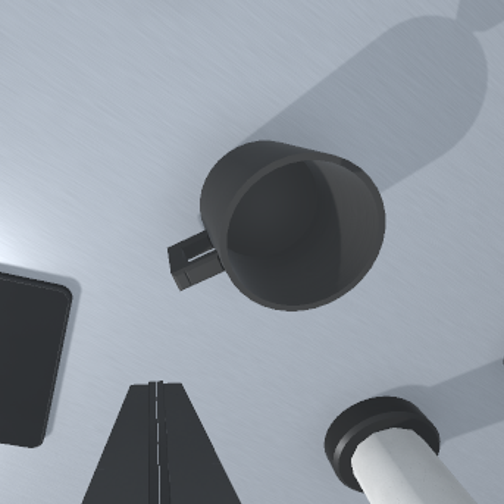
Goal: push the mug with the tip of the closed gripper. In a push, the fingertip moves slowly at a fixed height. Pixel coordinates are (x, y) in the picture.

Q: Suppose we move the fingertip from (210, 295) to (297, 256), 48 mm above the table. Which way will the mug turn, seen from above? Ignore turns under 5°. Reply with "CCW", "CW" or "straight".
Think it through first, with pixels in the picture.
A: In the picture, it goes mostly right.
The center of mass is at (265, 218). Projected to the push's height, it's at (274, 226).
The push's line passes below the center of mass.
Pushing right, below the center of mass, turns it counterclockwise.
Answer: CCW
